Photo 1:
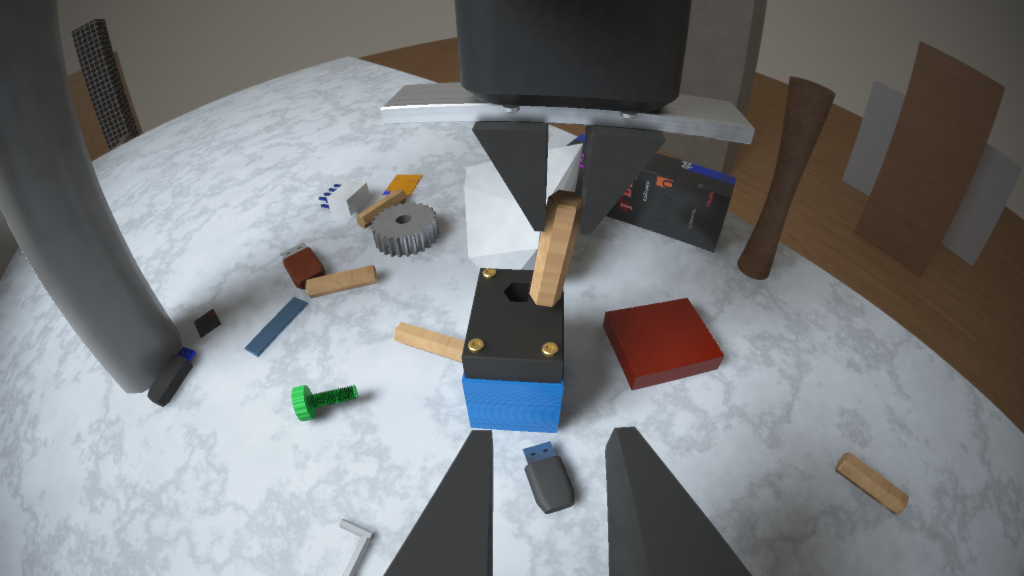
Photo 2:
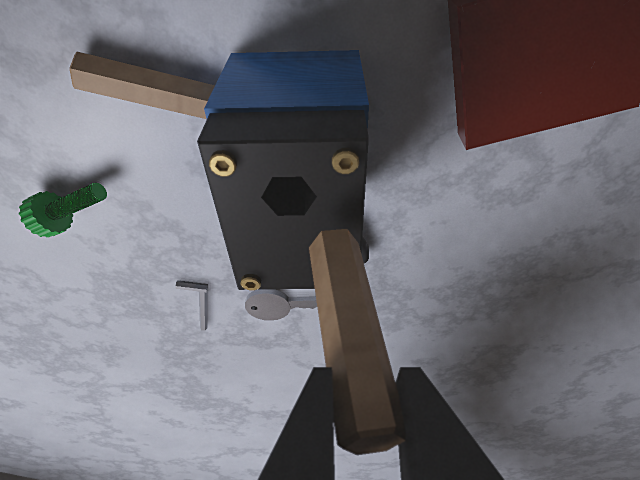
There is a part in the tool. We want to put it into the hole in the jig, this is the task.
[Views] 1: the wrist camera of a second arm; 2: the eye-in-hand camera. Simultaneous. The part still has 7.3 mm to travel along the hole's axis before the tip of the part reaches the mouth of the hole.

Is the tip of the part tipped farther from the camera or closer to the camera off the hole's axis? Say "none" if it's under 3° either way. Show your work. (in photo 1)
If it were straight, the part would be seen about 47° from end-on
It's seen about 45° from end-on
Its rear end leans 47 - 45 = 2° closer to the camera, so its tip points farther from the camera
Final answer: none
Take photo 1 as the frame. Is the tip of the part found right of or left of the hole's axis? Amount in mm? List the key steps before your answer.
Tip at (544, 297), hole at (519, 292)
Gap along the axis ≈ 7.3 mm
Pushed straight in, it lands at (544, 309)
Its miss has a component of 24.9 px right
Scale that way ≈ 2.19 px/mm
Offset = 24.9 / 2.19 = 11.4 mm
Final answer: Right, 11.4 mm
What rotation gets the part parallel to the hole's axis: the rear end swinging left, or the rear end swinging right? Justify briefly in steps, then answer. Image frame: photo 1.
Tip at (544, 297)
50 mm back along its center line: (566, 201)
If it were straight, that would be at (548, 197)
The difference has a component of 17.5 px right
At about 2.77 px/mm, that's 17.5 / 2.77 = 6.3 mm
Its rear end leans asin(6.3 / 50) = 7° that way, so its tip points left
Final answer: Left
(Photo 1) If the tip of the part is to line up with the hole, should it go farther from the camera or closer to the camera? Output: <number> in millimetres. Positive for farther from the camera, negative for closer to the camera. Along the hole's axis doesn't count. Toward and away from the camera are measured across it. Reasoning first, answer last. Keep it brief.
Photo 1: tip at (544, 297), hole at (519, 292)
Photo 2: tip at (333, 243), hole at (288, 197)
Let g be the gap along the axis, d the offset away from photo 1's camera, and s the offset to the right in photo 1
s ≈ 11.4 mm
In photo 1 it looks -2.4 mm out along the axis: 0.73 g + 0.68 d - 0.03 s = -2.4
In photo 2 it looks 11.1 mm out along the axis: 0.62 g - 0.77 d - 0.16 s = 11.1
Solving: g = 7.3 mm, d = -10.9 mm
Final answer: +10.9
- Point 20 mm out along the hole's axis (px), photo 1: (519, 258)
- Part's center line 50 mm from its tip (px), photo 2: (372, 436)
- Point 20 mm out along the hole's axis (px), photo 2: (283, 250)
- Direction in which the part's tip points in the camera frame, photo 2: [-0.13, -0.71, 0.69]
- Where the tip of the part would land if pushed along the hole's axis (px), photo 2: (332, 225)
